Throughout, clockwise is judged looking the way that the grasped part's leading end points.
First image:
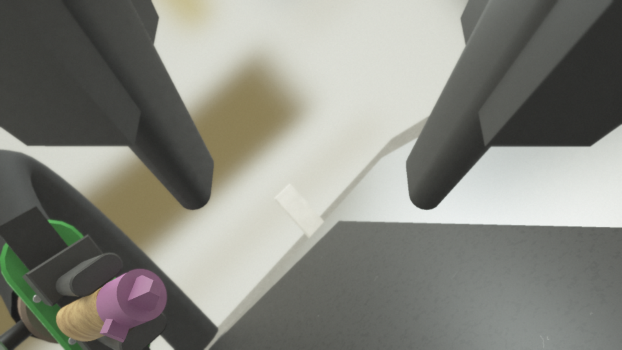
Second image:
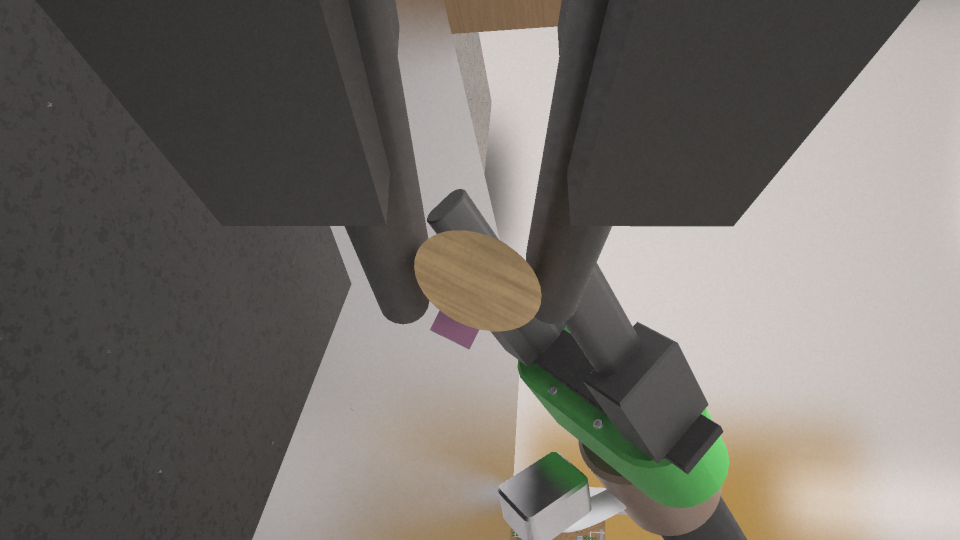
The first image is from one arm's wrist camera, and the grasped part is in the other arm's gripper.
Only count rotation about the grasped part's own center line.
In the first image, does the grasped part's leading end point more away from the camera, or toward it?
Toward
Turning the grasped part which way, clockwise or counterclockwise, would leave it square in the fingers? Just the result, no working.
Counterclockwise
